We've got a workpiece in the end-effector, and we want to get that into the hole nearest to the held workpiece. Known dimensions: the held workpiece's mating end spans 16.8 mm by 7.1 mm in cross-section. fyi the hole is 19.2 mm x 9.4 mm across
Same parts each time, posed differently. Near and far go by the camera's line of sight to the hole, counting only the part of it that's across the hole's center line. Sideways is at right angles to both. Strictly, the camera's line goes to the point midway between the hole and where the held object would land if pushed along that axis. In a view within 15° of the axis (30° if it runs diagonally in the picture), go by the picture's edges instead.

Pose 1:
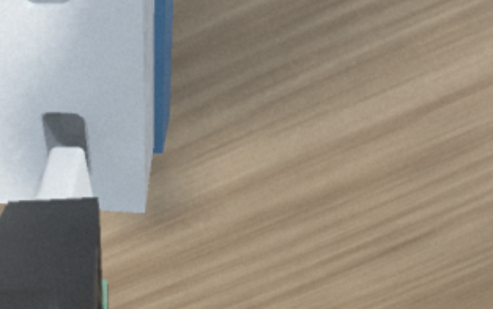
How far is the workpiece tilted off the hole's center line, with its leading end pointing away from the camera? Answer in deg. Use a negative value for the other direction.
0
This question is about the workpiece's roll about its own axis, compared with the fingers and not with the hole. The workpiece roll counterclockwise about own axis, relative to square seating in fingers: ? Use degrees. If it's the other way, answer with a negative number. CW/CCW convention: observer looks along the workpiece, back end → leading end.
4
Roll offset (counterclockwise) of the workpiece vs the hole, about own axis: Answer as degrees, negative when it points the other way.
4
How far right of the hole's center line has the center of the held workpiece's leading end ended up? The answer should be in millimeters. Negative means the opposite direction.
3.0
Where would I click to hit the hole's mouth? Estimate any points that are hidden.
(65, 148)
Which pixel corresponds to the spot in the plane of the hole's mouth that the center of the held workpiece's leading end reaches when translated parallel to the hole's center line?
(79, 149)

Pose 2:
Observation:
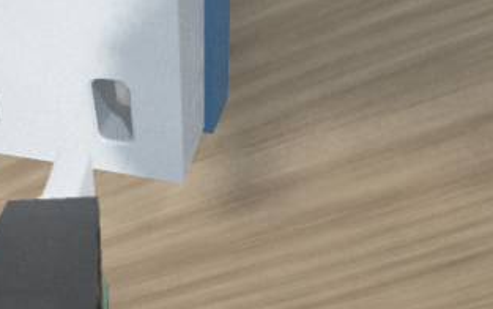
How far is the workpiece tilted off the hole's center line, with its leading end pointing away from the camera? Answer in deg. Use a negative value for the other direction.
5
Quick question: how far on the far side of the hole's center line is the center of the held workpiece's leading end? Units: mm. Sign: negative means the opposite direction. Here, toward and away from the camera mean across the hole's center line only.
-2.0
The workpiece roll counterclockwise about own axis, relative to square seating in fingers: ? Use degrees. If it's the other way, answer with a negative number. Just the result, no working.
0
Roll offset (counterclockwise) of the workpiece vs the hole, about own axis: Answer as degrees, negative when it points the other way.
-4
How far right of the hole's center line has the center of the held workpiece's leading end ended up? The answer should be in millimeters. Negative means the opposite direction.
0.2
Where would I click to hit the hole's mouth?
(111, 113)
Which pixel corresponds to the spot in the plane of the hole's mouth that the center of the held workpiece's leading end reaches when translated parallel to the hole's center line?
(115, 108)

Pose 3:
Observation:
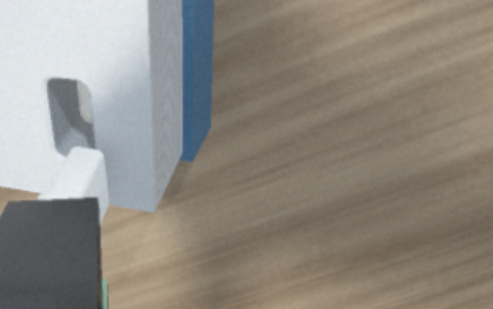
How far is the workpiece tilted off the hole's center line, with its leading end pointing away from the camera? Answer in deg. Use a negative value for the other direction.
-7
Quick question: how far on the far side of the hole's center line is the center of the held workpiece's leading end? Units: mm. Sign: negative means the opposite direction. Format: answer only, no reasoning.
7.6
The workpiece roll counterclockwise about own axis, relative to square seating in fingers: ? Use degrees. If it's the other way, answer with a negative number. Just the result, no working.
2
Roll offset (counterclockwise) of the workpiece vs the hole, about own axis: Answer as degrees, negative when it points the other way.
-3
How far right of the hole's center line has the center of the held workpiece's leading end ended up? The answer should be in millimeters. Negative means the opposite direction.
10.2
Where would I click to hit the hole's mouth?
(69, 122)
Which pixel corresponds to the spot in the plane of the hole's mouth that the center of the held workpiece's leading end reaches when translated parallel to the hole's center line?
(93, 172)

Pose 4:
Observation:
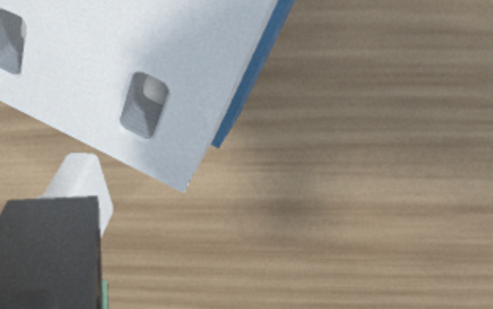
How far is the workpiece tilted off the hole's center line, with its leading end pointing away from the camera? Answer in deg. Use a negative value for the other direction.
5
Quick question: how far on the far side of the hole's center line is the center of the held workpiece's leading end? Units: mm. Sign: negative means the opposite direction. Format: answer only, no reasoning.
2.7
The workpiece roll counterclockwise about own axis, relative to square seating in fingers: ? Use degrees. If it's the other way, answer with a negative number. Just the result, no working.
12
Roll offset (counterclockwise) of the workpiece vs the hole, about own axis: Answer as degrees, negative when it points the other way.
27
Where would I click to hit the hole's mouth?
(141, 108)
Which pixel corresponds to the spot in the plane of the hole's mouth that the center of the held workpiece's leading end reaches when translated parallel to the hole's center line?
(139, 116)

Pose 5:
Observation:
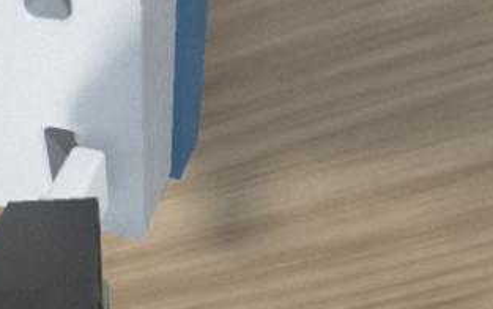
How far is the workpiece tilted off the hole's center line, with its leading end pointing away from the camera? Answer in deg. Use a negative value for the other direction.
0
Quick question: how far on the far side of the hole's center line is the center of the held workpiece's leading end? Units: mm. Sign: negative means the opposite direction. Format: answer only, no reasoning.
-3.5
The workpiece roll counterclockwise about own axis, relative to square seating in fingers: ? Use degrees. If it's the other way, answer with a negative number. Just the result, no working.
0
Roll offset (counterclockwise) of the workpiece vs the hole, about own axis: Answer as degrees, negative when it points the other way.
0
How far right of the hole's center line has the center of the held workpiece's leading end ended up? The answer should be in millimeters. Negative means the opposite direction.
6.1
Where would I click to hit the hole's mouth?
(66, 164)
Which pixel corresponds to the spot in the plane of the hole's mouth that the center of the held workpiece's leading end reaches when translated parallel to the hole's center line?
(95, 168)
